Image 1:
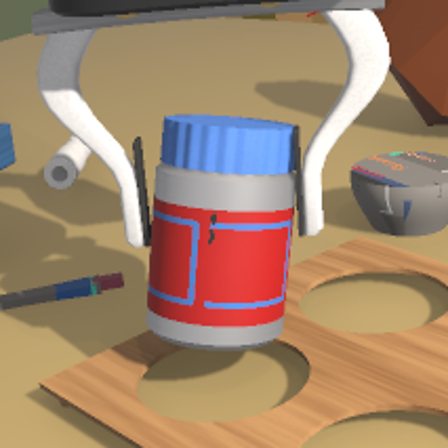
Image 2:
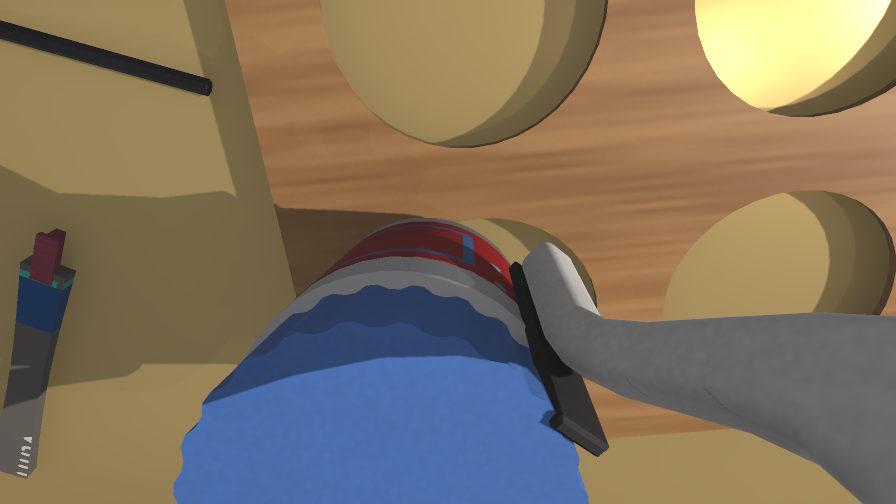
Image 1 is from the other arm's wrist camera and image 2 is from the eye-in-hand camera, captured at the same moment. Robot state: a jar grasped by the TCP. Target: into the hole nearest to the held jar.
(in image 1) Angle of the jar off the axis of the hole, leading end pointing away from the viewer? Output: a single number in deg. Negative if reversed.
-9

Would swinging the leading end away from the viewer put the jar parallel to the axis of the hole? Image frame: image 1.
Yes

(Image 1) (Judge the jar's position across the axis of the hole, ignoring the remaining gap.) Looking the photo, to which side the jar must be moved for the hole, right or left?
Right

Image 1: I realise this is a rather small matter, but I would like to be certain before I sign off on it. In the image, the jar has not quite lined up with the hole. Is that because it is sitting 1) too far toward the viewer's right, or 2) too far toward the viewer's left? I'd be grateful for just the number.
2

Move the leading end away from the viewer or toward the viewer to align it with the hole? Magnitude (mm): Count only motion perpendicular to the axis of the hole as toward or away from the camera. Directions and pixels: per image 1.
Toward, 14 mm

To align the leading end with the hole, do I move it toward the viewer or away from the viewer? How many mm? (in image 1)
Toward, 14 mm
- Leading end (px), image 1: (214, 331)
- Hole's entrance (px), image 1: (222, 375)
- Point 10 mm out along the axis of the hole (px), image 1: (218, 343)
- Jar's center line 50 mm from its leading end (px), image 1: (228, 159)
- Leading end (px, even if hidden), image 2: (427, 312)
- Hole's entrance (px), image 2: (485, 322)
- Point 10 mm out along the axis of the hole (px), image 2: (489, 348)
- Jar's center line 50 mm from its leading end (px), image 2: (394, 452)
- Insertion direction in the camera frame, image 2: [-0.01, -0.42, 0.91]
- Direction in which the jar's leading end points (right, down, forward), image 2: [0.03, -0.20, 0.98]
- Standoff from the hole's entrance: 7 mm
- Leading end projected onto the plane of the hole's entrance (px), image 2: (427, 296)
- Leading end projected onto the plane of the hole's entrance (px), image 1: (216, 351)

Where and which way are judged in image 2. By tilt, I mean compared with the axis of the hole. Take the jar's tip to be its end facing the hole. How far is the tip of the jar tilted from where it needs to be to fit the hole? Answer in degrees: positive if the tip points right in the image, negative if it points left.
+2°
